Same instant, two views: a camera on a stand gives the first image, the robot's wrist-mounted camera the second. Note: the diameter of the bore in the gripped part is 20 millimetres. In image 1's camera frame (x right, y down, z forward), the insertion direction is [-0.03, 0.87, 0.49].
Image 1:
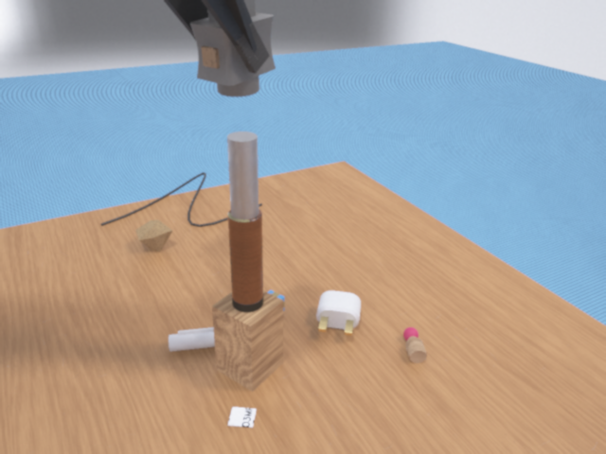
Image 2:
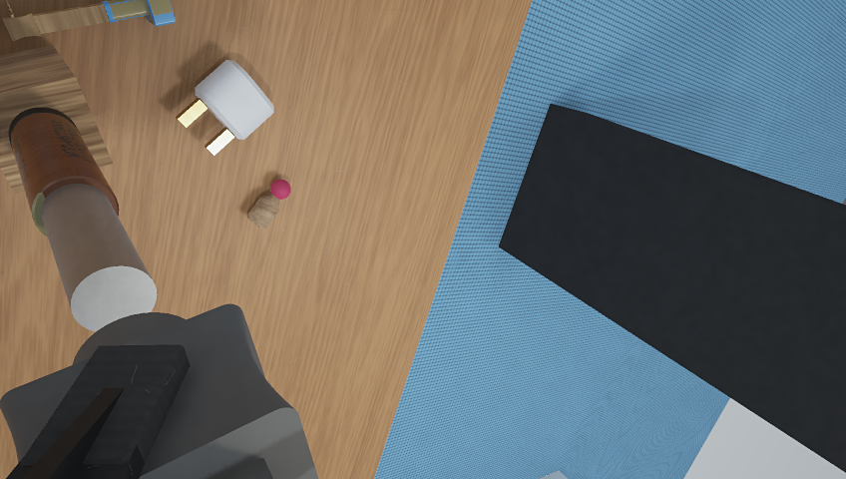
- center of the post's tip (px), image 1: (242, 136)
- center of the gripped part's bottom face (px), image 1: (238, 90)
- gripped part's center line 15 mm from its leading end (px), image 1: (236, 64)
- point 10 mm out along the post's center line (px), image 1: (241, 120)
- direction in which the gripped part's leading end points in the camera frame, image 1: [0.01, 0.84, 0.55]
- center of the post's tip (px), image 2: (115, 300)
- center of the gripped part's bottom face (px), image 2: (142, 362)
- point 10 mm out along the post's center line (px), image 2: (125, 322)
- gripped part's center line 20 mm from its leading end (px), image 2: (162, 431)
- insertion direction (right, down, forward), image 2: [-0.58, -0.44, 0.68]
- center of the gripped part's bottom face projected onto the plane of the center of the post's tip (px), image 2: (113, 294)
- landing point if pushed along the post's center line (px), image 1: (240, 135)

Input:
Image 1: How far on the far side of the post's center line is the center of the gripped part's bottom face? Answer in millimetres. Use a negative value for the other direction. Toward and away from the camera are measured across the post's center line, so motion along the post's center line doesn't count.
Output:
1.3

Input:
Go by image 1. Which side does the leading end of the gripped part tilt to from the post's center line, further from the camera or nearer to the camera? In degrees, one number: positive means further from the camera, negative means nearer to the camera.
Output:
3

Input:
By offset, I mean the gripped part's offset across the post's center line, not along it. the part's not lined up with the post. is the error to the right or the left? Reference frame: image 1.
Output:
to the left

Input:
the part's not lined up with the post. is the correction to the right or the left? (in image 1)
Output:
to the right

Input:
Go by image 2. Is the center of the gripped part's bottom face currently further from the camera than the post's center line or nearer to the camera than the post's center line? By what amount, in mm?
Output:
1.8 mm nearer

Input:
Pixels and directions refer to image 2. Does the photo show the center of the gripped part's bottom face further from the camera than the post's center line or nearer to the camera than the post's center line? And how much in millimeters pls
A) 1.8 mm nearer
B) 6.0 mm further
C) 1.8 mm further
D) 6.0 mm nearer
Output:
A
